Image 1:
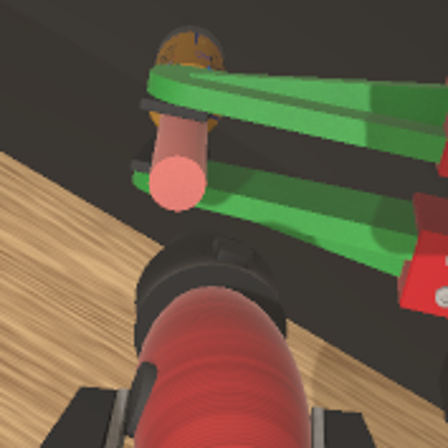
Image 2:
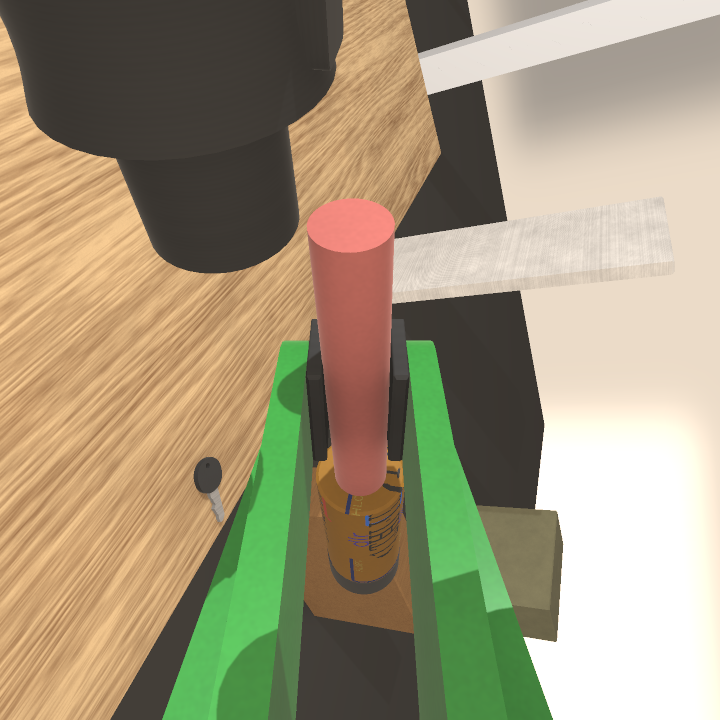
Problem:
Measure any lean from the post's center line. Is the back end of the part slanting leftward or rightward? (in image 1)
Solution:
It slants rightward.
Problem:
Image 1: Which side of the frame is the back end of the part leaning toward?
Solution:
Right
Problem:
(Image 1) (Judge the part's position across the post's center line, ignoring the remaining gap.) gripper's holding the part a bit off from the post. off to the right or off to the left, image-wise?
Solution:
to the right
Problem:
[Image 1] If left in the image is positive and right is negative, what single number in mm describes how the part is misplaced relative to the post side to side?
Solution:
-5.5 mm
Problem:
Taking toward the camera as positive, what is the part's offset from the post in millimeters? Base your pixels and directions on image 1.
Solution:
-13.4 mm
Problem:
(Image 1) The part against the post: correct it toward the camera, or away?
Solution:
toward the camera
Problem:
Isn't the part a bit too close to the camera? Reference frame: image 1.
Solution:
No
